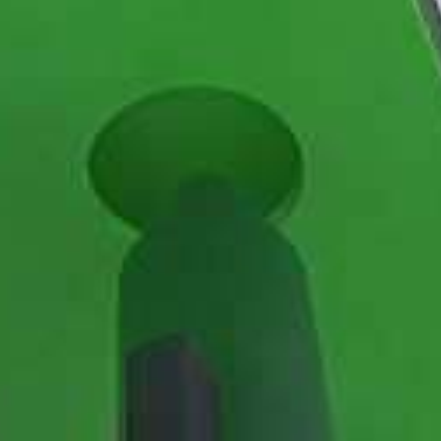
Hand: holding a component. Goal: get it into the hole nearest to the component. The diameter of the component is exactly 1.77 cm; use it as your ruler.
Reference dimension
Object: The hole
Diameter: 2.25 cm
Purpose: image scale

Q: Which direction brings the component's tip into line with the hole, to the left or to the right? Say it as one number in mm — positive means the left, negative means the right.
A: 0.8

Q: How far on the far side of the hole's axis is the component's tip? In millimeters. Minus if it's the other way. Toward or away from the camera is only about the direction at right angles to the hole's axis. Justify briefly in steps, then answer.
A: Tip at (204, 191), hole at (194, 175)
Gap along the axis ≈ 0.2 mm
Pushed straight in, it lands at (204, 190)
Its miss has a component of 15.5 px further from the camera
Scale that way ≈ 7.69 px/mm
Offset = 15.5 / 7.69 = 2.0 mm
Final answer: 2.0

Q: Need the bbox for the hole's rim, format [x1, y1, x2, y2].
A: [85, 86, 304, 259]

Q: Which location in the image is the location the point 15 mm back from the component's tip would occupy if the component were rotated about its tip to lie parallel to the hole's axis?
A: (216, 332)
